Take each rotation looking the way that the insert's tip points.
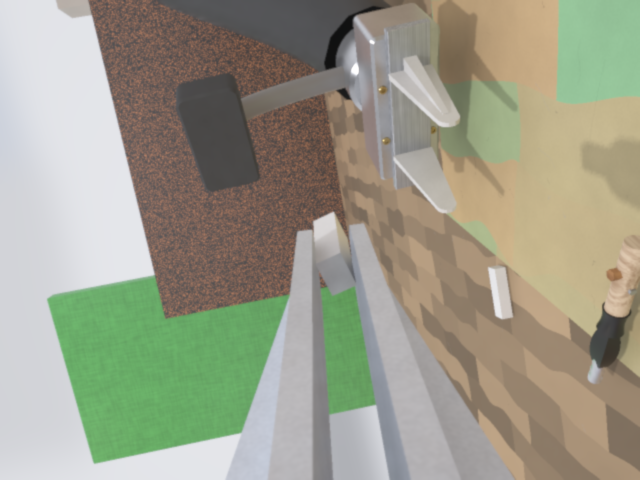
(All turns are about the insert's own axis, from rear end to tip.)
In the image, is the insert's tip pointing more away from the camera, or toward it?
Away
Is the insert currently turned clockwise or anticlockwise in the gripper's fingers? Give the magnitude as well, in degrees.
Anticlockwise, 19°
